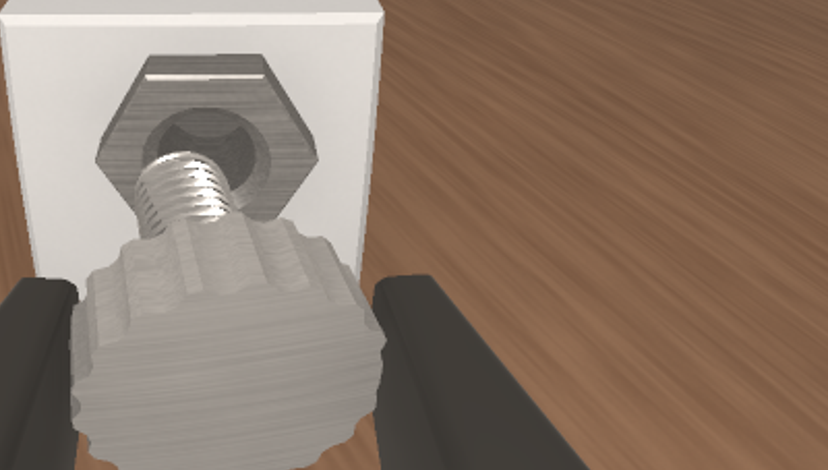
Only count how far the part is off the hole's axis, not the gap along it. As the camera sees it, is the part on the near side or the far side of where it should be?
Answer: the far side
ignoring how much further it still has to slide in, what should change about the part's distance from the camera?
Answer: make it closer
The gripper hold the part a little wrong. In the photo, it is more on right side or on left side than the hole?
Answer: Left side
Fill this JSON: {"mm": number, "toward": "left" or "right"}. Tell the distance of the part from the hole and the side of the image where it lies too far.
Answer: {"mm": 3, "toward": "left"}
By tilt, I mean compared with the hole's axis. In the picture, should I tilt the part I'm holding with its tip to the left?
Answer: No
